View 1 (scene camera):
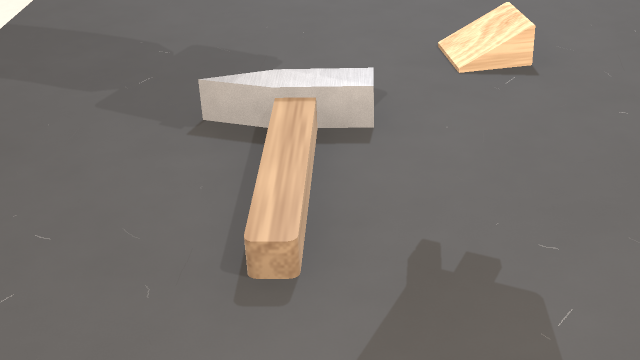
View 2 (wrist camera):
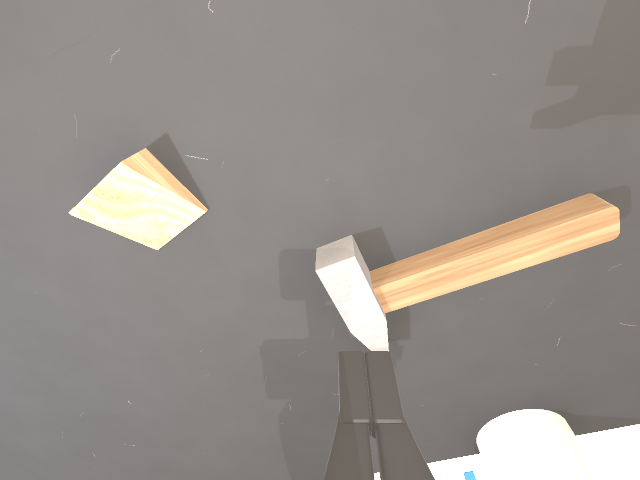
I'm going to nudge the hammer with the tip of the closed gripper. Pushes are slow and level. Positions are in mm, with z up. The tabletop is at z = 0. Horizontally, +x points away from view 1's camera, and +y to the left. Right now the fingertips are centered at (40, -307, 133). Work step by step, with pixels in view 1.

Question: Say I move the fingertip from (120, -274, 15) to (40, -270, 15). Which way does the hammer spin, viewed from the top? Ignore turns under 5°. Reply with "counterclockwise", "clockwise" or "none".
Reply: Center of mass: (302, 104)
Path: (363, 59) to (362, 111)
Looking along the push, its line passes 36 mm left of the center of mass.
Pushing on the left turns it clockwise.
Answer: clockwise
